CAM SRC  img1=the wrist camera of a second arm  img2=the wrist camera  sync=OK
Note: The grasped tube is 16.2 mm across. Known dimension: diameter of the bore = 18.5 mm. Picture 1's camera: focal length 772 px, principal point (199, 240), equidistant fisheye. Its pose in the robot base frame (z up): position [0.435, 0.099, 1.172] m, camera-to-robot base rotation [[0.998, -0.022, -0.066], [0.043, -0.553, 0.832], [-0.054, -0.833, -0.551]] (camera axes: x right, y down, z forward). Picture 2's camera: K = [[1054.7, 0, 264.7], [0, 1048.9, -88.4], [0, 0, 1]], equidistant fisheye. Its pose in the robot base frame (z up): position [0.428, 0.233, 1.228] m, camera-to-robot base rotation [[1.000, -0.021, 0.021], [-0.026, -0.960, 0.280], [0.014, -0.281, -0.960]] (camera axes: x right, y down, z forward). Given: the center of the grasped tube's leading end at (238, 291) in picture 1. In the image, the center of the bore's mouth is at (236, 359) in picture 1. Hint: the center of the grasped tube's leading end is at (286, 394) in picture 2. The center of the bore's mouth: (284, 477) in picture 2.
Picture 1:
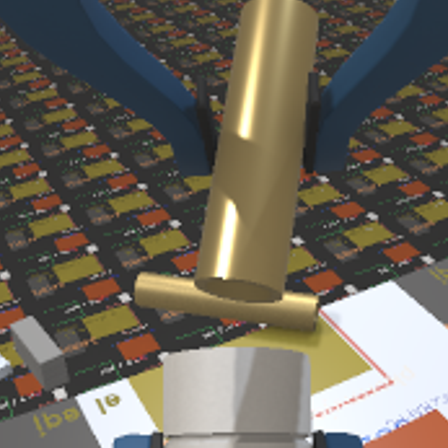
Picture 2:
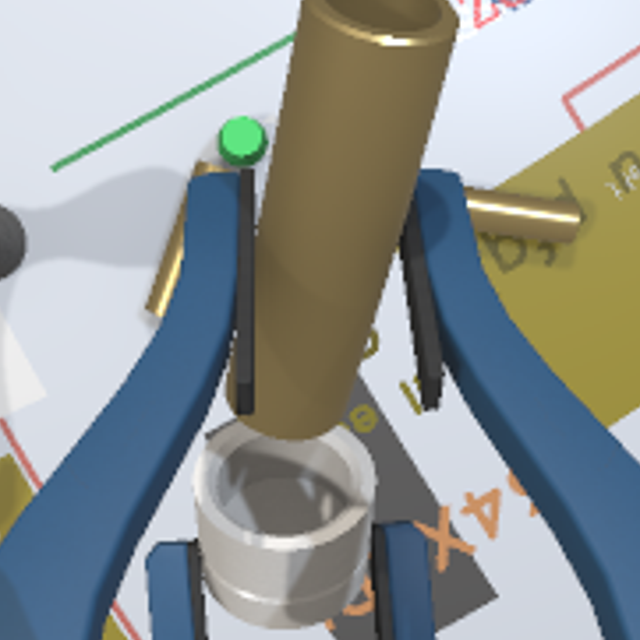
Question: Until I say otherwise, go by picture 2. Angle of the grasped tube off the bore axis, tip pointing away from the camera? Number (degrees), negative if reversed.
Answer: 0
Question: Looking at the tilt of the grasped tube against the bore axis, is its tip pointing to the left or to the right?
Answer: left
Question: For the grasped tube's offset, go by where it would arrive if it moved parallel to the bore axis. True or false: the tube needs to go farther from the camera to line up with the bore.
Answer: False
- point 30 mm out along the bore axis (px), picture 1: (234, 193)
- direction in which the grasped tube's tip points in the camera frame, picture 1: [-0.17, 0.94, -0.29]
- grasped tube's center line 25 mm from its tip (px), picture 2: (322, 254)
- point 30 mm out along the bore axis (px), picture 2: (284, 326)
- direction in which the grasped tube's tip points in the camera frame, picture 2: [-0.16, 0.92, 0.37]
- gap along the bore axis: 13.1 mm
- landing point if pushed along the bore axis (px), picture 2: (286, 454)
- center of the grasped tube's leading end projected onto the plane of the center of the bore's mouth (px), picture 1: (239, 363)
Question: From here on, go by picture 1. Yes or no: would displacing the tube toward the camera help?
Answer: Yes
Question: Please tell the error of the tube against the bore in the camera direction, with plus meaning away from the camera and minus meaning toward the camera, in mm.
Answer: +4.1 mm
